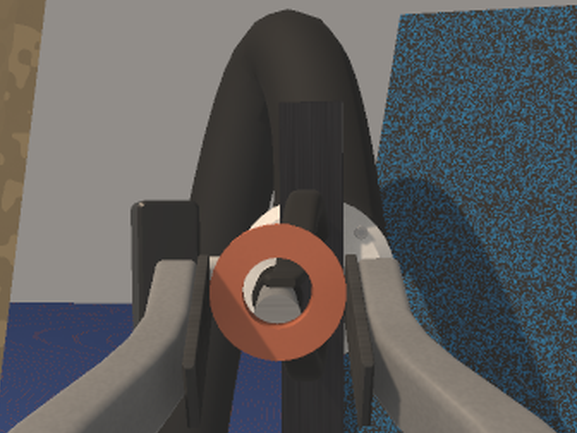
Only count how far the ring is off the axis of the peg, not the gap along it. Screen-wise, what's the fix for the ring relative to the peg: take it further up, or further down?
Take it further down on the screen.
